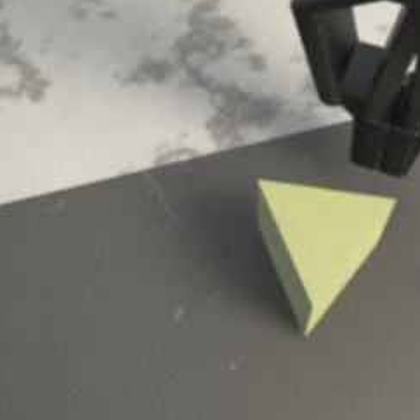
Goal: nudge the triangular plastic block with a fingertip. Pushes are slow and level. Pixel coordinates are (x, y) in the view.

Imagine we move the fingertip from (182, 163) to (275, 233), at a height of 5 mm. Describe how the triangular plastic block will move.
It slides along with almost no turn.
